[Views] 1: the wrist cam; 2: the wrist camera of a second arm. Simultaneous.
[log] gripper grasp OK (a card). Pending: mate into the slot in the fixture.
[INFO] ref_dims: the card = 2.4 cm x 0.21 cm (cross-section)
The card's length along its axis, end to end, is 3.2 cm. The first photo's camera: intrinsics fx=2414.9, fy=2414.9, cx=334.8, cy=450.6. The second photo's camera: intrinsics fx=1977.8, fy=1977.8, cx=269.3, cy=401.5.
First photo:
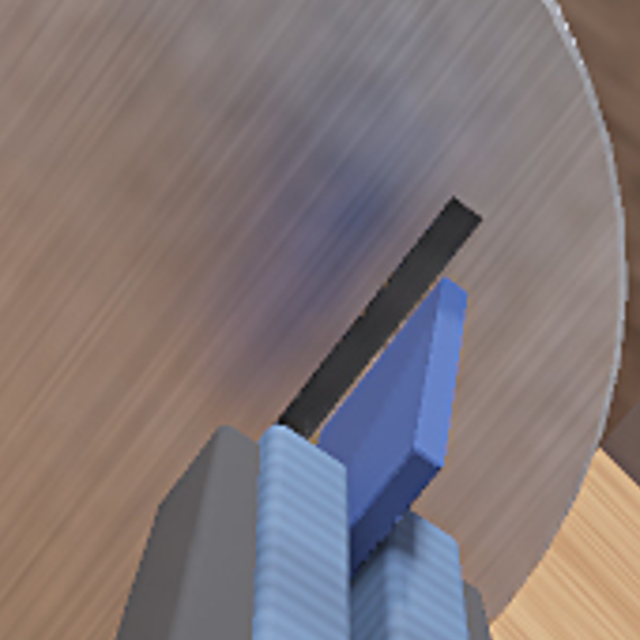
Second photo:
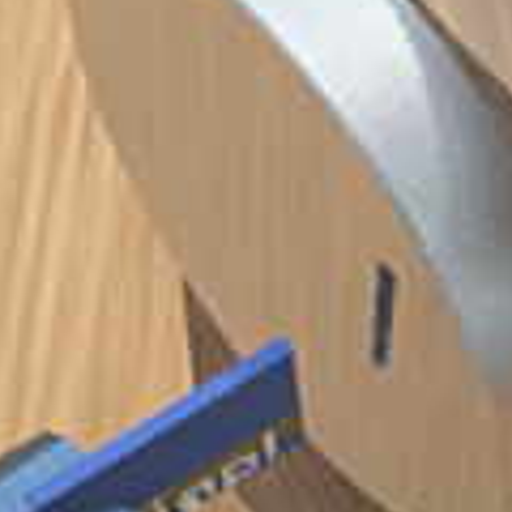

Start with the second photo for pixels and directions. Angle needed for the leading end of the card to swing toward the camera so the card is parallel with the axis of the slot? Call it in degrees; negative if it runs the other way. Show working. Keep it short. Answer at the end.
If it were straight, the card would be seen about 75° from end-on
It's seen about 80° from end-on
Its back end leans 80 - 75 = 5° away from the camera, so its leading end points toward the camera
Answer: -5
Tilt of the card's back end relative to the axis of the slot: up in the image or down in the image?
up
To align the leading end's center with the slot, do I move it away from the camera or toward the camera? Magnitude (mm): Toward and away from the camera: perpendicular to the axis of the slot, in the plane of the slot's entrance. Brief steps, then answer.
The second photo: leading end at (295,389), slot at (382,322)
The first photo: leading end at (354,410), slot at (367,334)
Let g be the gap along the axis, d the offset away from the second photo's camera, and s the offset downward in the second photo
s ≈ 0.7 mm
In the second photo it looks 12.1 mm out along the axis: 0.95 g + 0.32 d = 12.1
In the first photo it looks -1.1 mm across the axis (right is positive): -0.87 d + 0.5 s = -1.1
Solving: g = 12.2 mm, d = 1.7 mm
Answer: 1.7 mm toward
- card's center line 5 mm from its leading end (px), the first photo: (348,436)
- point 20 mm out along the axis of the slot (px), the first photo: (371,431)
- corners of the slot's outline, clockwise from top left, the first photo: (452,196), (484,218), (286,467), (256,446)
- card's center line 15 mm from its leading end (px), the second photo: (180,460)
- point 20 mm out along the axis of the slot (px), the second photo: (238,421)
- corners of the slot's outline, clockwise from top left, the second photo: (379,258), (396,277), (386,380), (370,362)
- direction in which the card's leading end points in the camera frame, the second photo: [0.84, -0.52, 0.17]
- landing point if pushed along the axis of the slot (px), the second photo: (382,329)
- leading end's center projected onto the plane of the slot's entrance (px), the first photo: (353,353)
